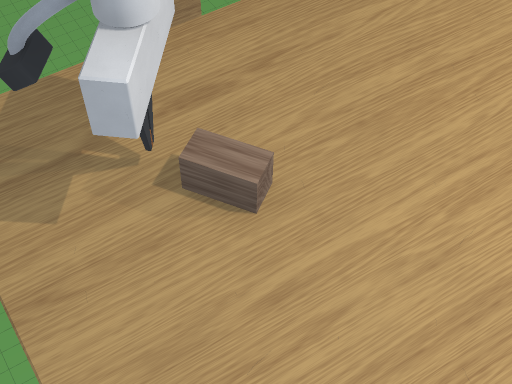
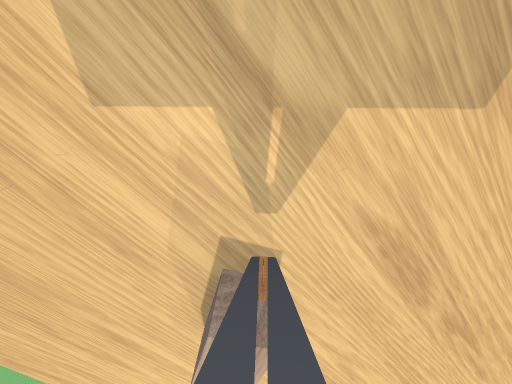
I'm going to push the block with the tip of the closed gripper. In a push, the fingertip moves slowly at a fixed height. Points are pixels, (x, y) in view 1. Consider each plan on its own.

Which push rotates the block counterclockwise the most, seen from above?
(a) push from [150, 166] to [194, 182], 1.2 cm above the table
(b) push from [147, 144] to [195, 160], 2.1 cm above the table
(a)

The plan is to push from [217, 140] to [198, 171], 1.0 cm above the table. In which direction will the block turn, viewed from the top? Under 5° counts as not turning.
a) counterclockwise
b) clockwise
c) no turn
a

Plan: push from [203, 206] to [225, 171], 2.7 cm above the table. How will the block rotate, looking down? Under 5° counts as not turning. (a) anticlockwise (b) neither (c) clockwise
b

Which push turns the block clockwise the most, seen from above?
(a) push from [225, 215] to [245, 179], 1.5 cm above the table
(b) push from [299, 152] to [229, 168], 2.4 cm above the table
(b)
